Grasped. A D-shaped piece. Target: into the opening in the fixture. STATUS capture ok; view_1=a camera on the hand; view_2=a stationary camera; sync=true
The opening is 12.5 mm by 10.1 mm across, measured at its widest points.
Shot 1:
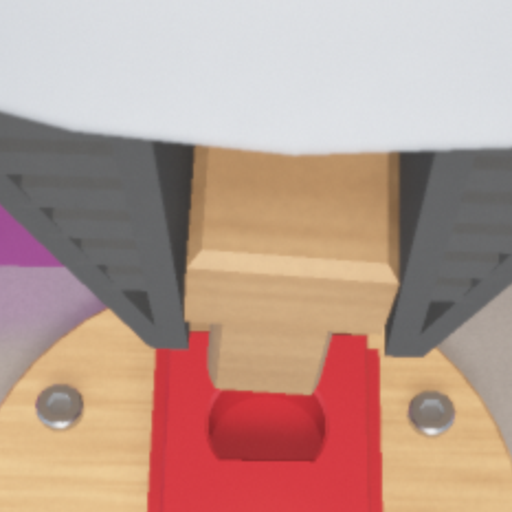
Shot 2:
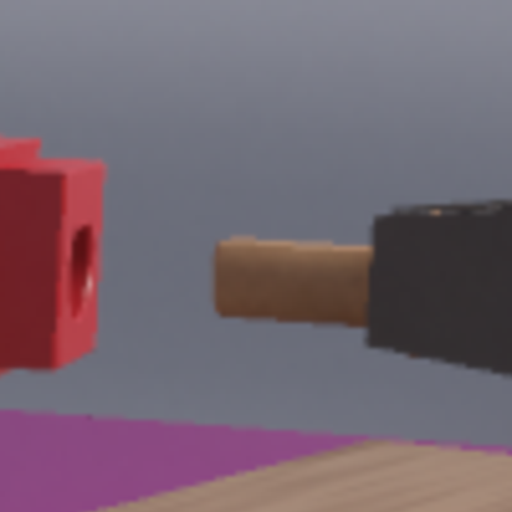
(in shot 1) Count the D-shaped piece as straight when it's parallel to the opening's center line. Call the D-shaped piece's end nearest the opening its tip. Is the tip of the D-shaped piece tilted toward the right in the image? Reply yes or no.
no
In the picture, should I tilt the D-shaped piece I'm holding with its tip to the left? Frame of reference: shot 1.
No
